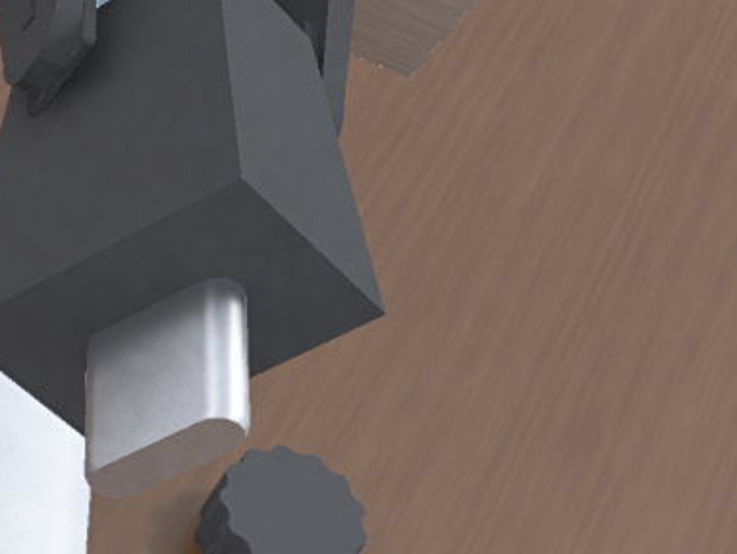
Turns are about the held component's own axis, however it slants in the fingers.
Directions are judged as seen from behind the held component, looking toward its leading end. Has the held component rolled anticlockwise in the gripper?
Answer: yes
